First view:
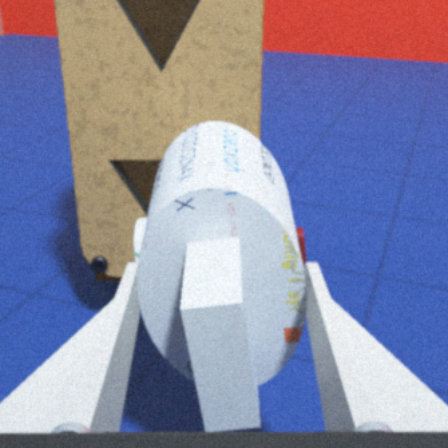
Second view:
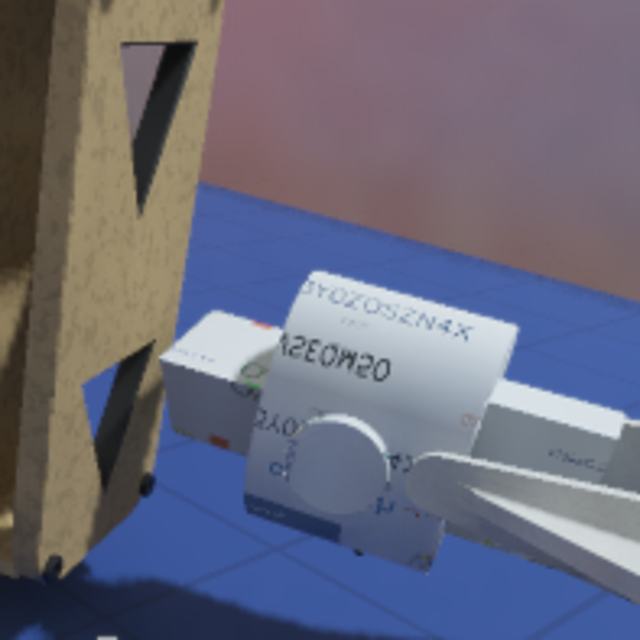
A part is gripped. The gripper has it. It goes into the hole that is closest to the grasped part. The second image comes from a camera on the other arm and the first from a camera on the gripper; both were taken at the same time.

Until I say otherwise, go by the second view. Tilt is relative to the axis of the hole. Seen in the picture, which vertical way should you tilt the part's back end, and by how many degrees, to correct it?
Up, 3°

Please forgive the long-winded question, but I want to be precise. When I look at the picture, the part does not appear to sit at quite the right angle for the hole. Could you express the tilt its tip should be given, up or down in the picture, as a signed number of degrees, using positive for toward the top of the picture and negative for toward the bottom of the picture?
-3°

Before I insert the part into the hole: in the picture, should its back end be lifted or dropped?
Lifted

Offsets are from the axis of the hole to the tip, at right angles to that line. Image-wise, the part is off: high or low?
High

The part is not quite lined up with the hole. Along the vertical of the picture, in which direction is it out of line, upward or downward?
Upward

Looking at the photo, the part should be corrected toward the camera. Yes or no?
Yes

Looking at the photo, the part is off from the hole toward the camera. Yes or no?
No
